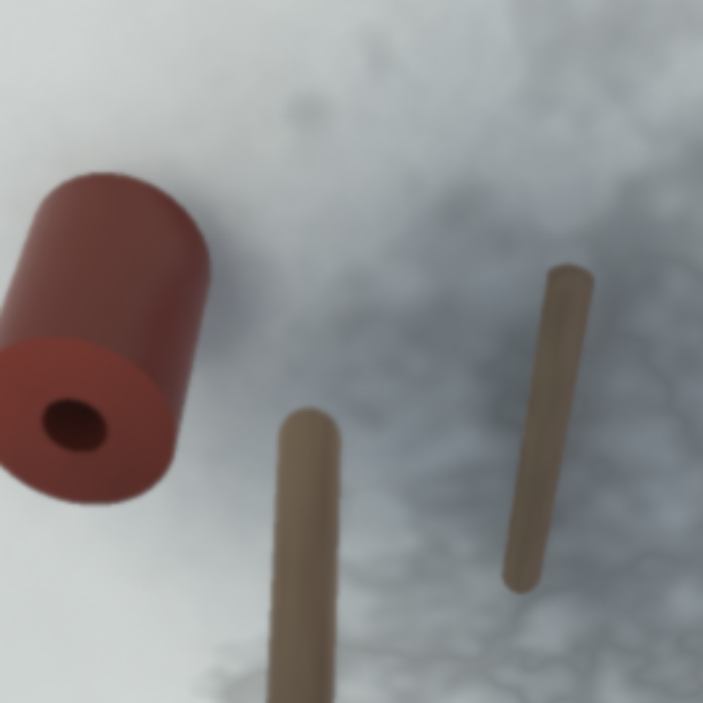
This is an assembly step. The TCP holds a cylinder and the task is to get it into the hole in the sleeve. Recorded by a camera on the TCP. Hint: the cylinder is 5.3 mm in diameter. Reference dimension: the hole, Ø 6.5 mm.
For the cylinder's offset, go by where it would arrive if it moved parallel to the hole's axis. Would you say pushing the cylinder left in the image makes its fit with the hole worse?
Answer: No
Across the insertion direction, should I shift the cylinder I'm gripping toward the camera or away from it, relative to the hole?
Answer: I should shift it away from the camera.
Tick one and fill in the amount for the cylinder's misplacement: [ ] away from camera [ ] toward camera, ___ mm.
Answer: Toward camera, 21.2 mm
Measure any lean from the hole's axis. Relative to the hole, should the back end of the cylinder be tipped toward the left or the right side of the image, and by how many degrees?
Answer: Toward the left side, 6.1 degrees
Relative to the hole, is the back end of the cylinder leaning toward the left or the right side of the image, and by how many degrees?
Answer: Toward the right side, 6.1 degrees
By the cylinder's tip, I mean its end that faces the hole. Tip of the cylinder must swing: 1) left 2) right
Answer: 2
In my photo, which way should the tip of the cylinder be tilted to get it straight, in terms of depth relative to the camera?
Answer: Away from the camera
